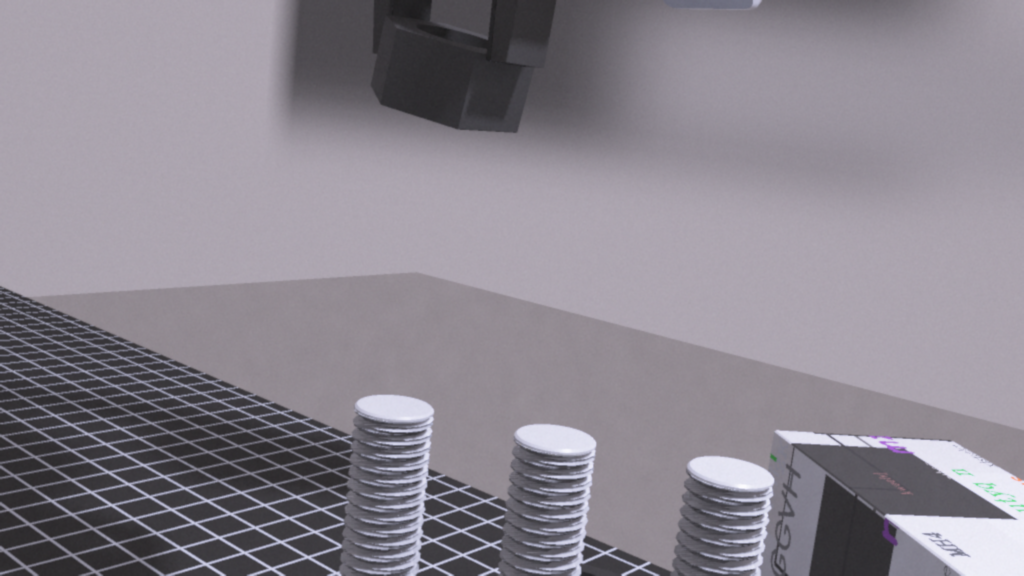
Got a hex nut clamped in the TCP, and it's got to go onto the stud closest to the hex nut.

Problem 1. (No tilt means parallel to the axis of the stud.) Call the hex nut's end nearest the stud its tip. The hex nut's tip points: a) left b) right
a

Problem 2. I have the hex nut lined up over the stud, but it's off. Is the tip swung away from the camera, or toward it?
Away from the camera.

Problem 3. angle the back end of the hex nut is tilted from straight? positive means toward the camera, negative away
+11°

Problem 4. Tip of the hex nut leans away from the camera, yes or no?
Yes

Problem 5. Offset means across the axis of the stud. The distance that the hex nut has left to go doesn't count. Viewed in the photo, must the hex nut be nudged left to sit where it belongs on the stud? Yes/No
Yes
